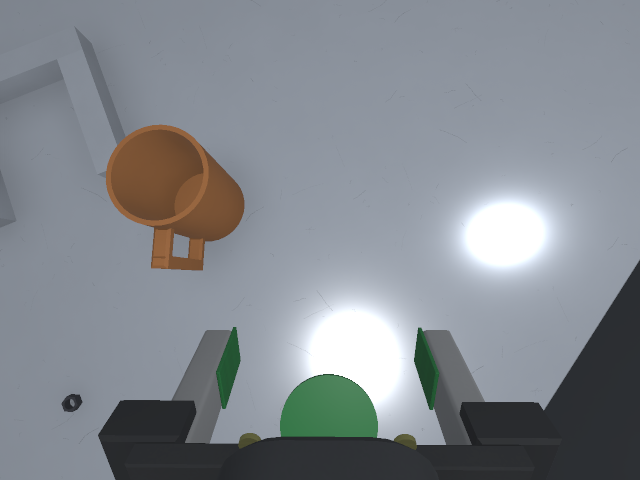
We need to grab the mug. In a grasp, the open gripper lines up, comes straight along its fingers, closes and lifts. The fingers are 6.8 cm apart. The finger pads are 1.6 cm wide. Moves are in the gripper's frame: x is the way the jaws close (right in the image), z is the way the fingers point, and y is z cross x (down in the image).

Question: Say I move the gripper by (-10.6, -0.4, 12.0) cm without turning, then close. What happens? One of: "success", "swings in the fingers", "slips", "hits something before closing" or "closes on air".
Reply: success

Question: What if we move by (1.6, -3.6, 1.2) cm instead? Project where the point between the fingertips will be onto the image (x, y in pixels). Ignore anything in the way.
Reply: (368, 245)

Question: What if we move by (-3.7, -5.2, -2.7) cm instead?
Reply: (180, 256)

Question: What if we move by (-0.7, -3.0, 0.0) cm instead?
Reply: (306, 275)

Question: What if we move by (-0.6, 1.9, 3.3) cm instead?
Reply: (314, 329)
